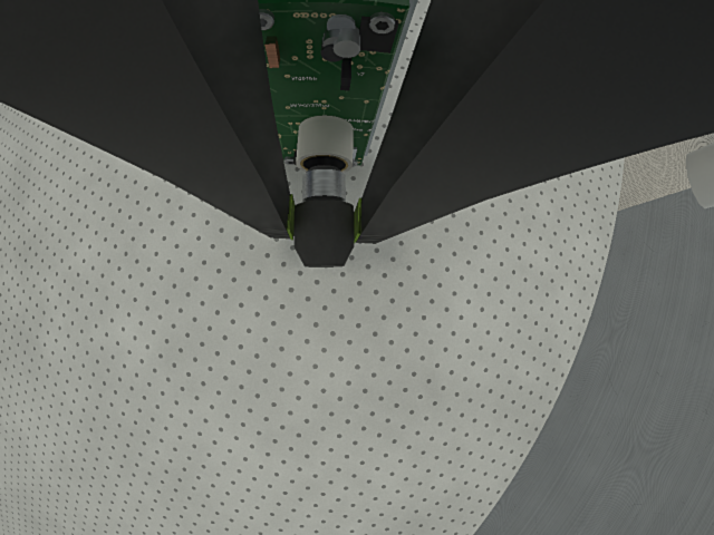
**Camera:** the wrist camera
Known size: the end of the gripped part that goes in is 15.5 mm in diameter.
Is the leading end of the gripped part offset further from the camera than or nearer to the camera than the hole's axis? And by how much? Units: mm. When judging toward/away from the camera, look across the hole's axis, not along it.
Further, 1 mm
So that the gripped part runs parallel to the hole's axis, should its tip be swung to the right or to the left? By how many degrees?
Right, 2 deg
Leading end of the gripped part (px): (324, 170)
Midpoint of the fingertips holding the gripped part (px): (324, 225)
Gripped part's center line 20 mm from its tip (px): (324, 223)
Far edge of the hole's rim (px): (323, 172)
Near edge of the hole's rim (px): (324, 155)
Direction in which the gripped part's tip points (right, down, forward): [-0.01, -1.00, 0.01]
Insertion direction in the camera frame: [0.02, -1.00, 0.06]
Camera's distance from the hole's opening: 12.1 cm
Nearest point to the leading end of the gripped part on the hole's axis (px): (324, 169)
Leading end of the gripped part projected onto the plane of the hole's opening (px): (324, 165)
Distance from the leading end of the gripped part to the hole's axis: 1 mm
